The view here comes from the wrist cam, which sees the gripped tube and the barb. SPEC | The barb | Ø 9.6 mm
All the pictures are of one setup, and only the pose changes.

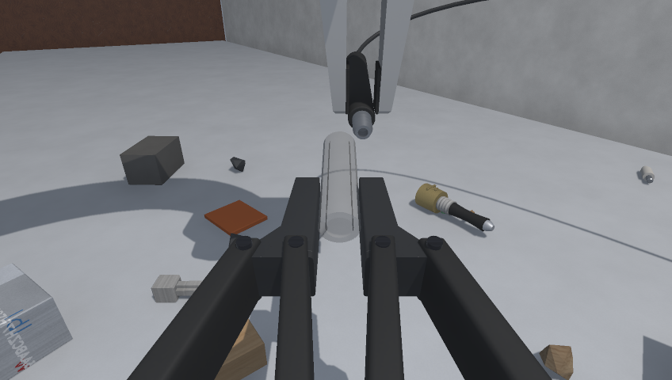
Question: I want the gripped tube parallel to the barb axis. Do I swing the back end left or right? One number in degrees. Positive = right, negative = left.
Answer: 0.0
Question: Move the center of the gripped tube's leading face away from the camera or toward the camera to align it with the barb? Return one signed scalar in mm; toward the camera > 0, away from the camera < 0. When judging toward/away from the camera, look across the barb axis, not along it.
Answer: +4.1

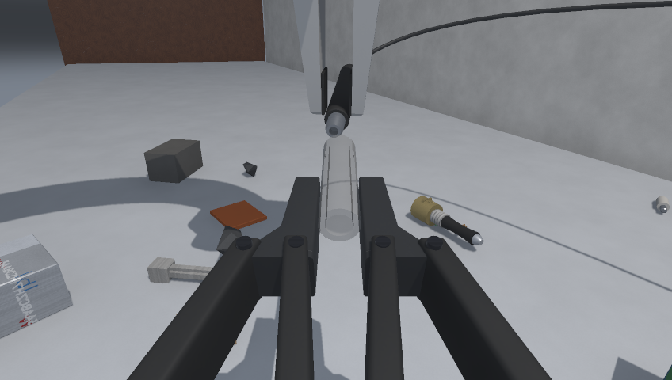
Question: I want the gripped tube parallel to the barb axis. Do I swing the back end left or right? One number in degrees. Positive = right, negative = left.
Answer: -6.2

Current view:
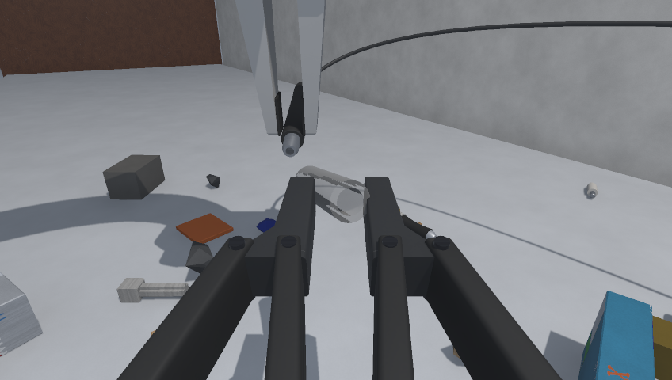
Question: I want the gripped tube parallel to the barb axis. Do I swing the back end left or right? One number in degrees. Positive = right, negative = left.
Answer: -13.9
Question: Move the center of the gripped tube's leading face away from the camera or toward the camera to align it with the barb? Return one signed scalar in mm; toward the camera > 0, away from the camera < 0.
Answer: -4.0

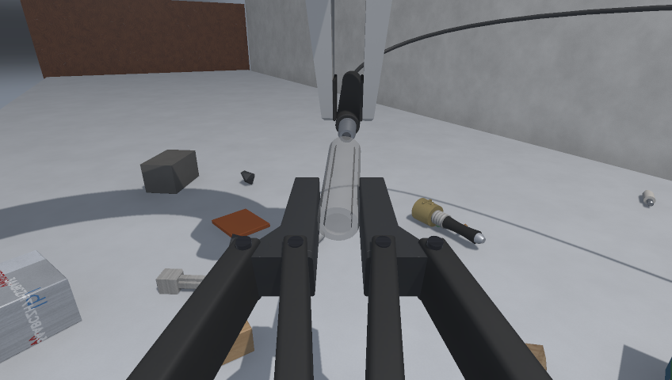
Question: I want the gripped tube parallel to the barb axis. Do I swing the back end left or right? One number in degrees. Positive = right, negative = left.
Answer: 0.0
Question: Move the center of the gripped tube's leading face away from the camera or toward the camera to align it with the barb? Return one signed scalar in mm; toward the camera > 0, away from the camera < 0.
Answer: -2.5

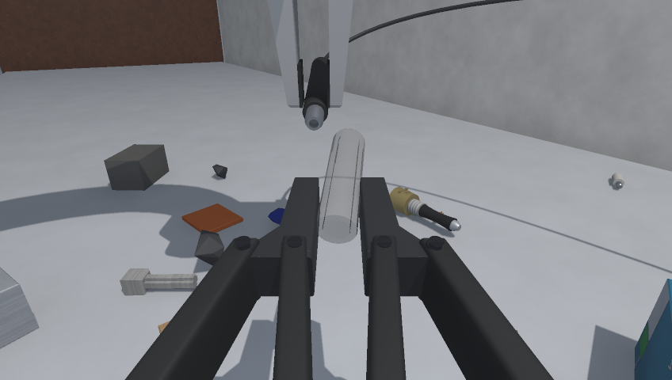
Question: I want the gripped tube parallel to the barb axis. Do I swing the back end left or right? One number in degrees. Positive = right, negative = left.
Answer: +5.4
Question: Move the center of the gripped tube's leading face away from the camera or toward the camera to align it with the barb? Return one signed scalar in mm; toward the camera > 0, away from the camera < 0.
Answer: +0.3

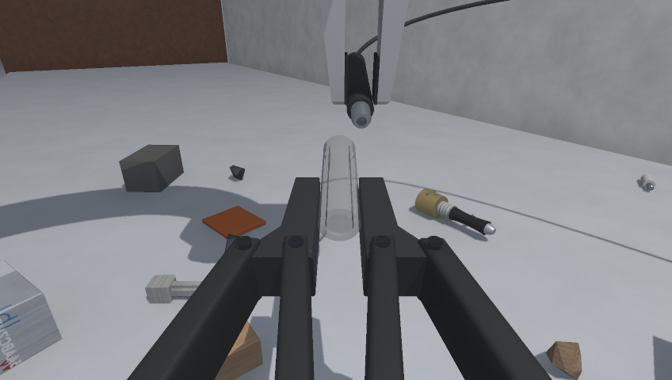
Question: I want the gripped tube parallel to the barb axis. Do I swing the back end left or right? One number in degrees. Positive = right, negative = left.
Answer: 0.0
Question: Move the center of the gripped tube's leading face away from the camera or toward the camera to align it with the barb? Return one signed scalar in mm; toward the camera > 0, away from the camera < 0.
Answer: +10.8

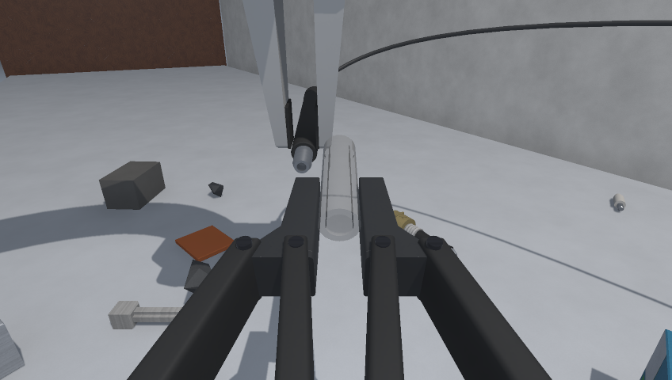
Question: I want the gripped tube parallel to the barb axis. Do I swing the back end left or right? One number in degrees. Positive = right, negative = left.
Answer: -0.6
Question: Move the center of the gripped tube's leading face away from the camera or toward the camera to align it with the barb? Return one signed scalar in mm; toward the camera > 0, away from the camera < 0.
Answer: -12.5

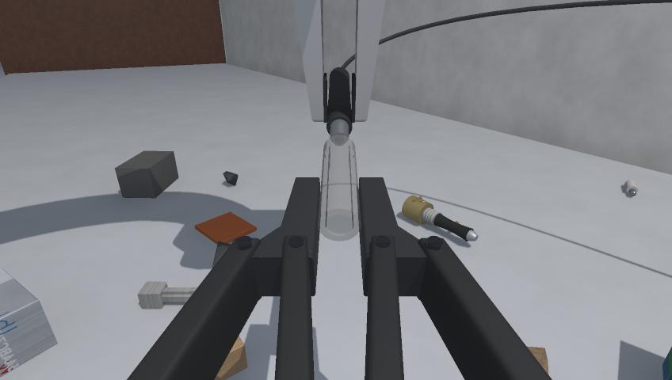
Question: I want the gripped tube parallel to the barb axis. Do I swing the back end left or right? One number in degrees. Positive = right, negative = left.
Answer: 0.0
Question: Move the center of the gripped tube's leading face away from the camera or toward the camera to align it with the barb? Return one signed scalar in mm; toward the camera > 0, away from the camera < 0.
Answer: 0.0
